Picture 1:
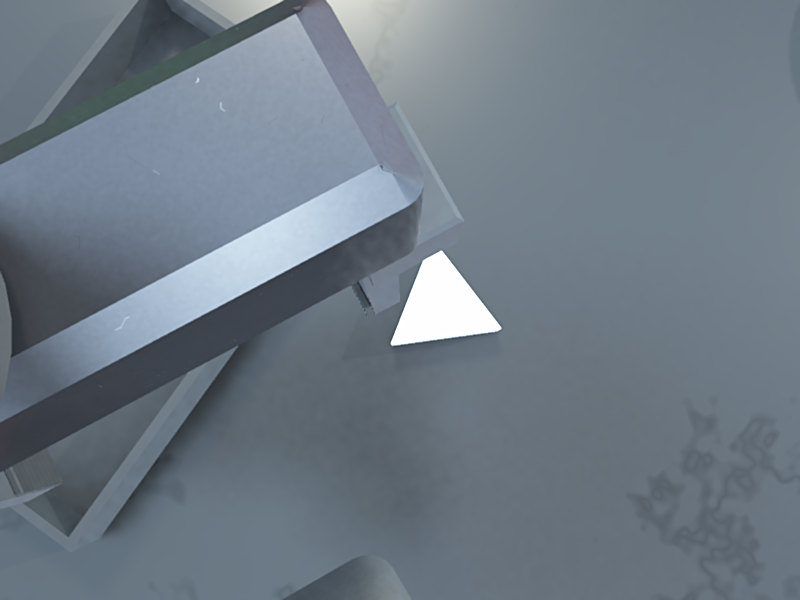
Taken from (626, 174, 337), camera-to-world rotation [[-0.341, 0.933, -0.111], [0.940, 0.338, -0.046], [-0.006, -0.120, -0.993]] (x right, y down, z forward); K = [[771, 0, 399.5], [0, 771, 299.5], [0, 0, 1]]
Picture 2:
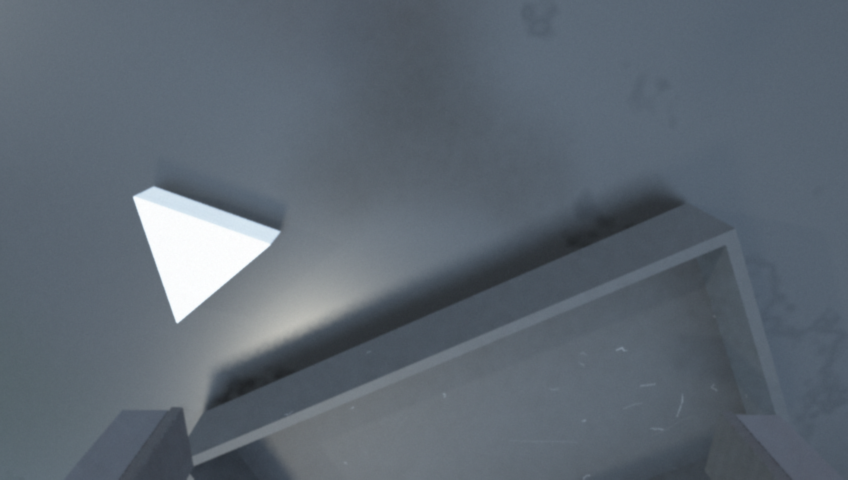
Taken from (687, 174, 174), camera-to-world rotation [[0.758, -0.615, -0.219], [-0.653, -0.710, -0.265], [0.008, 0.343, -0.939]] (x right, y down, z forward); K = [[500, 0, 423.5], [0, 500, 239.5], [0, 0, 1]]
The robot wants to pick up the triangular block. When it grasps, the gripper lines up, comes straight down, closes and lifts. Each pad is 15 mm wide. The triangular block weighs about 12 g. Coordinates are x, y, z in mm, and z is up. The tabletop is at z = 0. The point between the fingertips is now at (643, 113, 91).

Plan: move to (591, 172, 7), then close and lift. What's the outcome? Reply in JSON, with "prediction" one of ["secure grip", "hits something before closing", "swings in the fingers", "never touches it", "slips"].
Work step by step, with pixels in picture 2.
Open fingertips: (67, 247) and (372, 250)
Their height above the table: 7 mm
Way in: clear.
The fingers overlap it by 6 mm from their tips.
Width at the pads: 40 mm
Once gripped, the pads press on it head-on.
Weight: about 12 g
Center of mass: (202, 249), 6 mm horizontally from the middle of where it's gripped
The pads can hold that.
Answer: {"prediction": "secure grip"}

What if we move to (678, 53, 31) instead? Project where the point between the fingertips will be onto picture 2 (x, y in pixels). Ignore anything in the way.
(636, 363)

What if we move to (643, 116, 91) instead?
(443, 430)

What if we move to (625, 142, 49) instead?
(326, 303)

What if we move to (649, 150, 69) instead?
(366, 257)
